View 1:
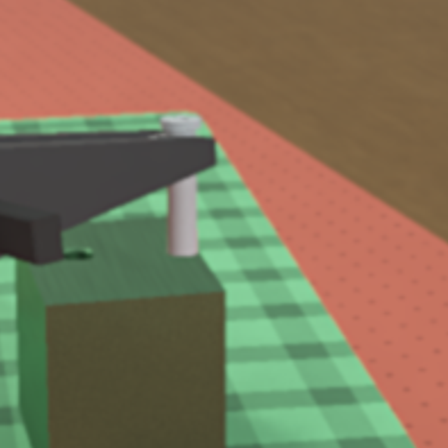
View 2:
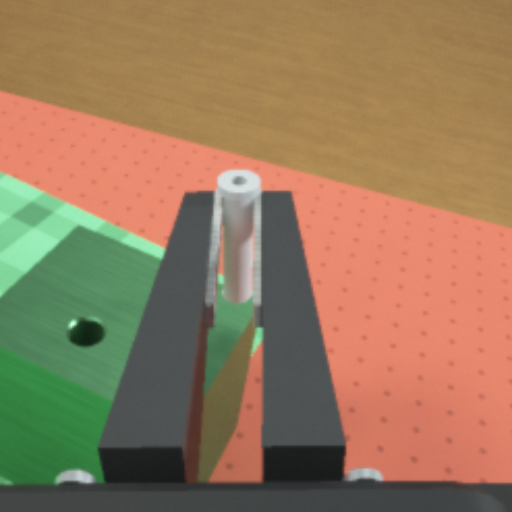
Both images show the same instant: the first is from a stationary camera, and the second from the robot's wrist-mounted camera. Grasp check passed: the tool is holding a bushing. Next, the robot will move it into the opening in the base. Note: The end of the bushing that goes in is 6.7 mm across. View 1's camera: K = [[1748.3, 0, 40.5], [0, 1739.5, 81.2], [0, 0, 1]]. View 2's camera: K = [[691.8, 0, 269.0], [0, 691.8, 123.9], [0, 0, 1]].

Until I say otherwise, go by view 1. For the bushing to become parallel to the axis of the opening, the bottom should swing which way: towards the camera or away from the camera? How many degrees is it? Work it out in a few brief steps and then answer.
Bottom at (182, 252)
30 mm back along its center line: (180, 119)
If it were straight, that would be at (182, 123)
The difference has a component of 4.8 px away from the camera
At about 1.25 px/mm, that's 4.8 / 1.25 = 3.8 mm
Its upper end leans asin(3.8 / 30) = 7° that way, so its bottom points towards the camera
=> Away, 7°
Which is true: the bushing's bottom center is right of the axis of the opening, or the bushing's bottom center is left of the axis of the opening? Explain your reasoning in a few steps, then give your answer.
Bottom at (182, 252), opening at (77, 254)
Gap along the axis ≈ 8.5 mm
Pushed straight in, it lands at (182, 288)
Its miss has a component of 104.9 px right
Scale that way ≈ 4.35 px/mm
Offset = 104.9 / 4.35 = 24.1 mm
=> Right
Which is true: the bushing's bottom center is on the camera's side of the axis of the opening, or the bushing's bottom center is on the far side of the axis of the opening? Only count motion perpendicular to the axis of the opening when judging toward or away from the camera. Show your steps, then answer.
View 1: bottom at (182, 252), opening at (77, 254)
View 2: bottom at (236, 293), opening at (86, 331)
Let g be the gap along the axis, d the offset away from view 1's camera, and s the offset to the right in view 1
s ≈ 24.1 mm
In view 1 it looks 0.0 mm out along the axis: 0.94 g + 0.35 d - 0.01 s = 0.0
In view 2 it looks 33.0 mm across the axis (right is positive): -0.7 d + 0.71 s = 33.0
Solving: g = 8.7 mm, d = -22.7 mm
=> Camera's side
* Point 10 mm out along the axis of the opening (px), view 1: (76, 214)
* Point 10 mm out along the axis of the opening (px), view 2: (87, 299)
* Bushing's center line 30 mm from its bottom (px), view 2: (238, 181)
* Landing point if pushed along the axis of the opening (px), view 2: (232, 319)
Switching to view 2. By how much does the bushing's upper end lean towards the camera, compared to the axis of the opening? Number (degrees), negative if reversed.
-4
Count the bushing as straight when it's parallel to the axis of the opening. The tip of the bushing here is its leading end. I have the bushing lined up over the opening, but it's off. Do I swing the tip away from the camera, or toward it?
Away from the camera.
